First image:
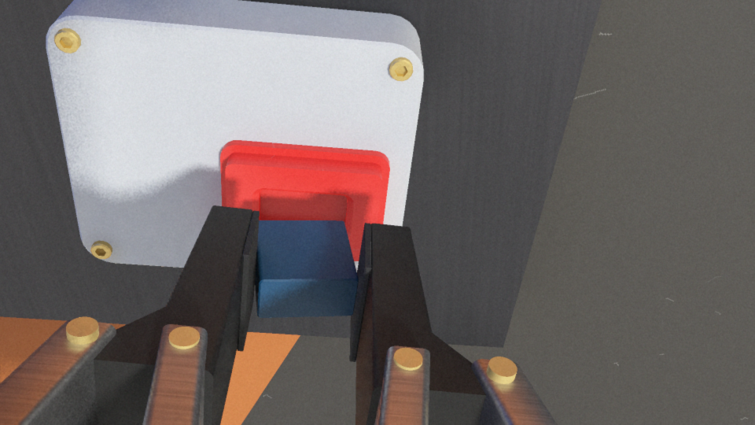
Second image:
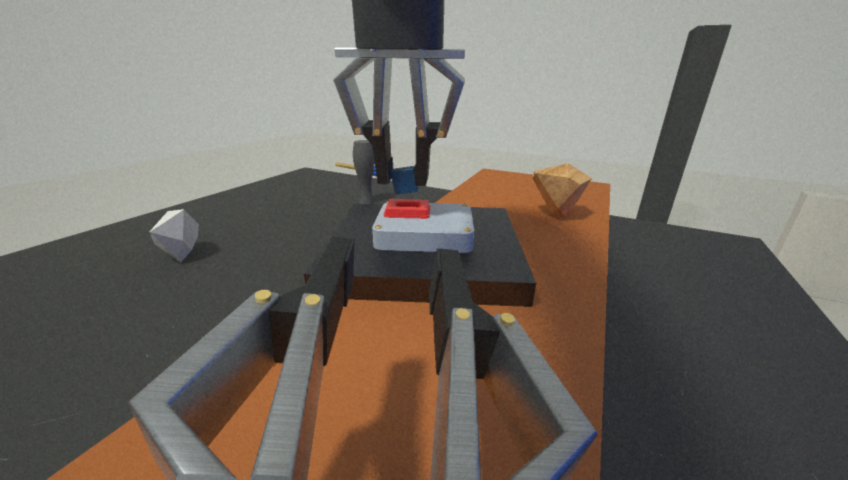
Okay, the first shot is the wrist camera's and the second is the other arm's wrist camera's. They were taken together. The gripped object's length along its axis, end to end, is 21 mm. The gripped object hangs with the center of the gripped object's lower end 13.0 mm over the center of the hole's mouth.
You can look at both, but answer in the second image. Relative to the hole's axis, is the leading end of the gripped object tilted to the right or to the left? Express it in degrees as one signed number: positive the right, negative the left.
10.0
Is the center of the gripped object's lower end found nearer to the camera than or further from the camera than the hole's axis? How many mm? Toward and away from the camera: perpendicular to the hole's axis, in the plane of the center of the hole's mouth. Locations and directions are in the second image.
Nearer, 3.3 mm
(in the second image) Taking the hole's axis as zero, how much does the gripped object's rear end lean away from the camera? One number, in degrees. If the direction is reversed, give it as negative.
-0.3
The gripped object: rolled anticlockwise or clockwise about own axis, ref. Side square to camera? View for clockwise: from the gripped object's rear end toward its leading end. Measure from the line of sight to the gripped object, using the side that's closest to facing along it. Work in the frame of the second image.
Clockwise
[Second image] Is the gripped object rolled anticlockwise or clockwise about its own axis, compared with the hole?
Clockwise
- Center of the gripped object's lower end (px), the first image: [298, 238]
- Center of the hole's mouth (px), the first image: [302, 215]
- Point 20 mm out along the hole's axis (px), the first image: [295, 269]
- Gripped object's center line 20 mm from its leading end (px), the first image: [307, 297]
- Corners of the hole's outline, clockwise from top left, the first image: [258, 192], [347, 199], [344, 236], [258, 230]
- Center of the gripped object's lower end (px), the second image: [407, 191]
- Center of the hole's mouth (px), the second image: [407, 204]
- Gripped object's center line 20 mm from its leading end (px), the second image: [402, 169]
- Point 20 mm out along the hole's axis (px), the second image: [407, 182]
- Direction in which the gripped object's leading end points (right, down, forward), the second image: [0.16, 0.89, 0.44]
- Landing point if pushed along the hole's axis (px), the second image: [407, 205]
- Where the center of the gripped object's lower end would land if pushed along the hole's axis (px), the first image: [302, 204]
